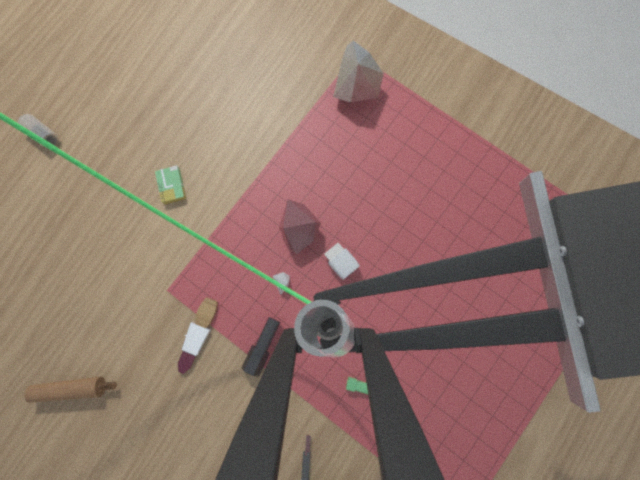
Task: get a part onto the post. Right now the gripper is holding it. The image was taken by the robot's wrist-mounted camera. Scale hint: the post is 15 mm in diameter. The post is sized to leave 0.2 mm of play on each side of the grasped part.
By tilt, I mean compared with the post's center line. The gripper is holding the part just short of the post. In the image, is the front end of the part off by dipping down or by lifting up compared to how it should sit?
down

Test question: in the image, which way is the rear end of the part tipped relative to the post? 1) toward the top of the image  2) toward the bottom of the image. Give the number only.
1

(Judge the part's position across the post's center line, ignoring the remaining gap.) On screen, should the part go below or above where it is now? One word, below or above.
above

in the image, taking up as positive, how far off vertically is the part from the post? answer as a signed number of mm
-4.4 mm

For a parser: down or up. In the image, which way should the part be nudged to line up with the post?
up

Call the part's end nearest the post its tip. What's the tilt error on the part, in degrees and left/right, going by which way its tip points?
6° right

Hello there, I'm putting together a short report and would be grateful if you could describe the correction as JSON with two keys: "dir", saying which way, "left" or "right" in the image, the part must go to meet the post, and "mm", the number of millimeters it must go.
{"dir": "left", "mm": 2.7}
